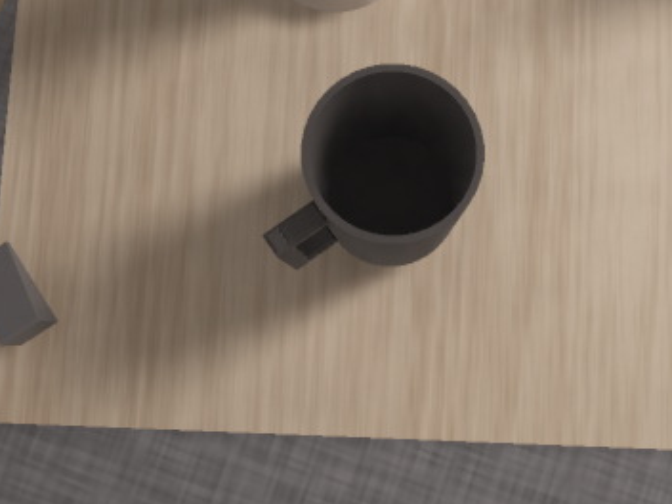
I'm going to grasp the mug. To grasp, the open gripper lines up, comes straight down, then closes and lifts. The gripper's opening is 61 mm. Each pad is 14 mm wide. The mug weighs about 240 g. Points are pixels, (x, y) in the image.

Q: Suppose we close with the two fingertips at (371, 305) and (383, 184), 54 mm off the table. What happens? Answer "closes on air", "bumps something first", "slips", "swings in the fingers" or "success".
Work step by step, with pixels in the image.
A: Way in: clear.
The fingers overlap it by 47 mm from their tips.
Width at the pads: 5 mm
Once gripped, the pads press on it head-on.
Weight: about 240 g
Center of mass: (381, 189), 33 mm horizontally from the middle of where it's gripped
The pads can hold that.
Answer: success
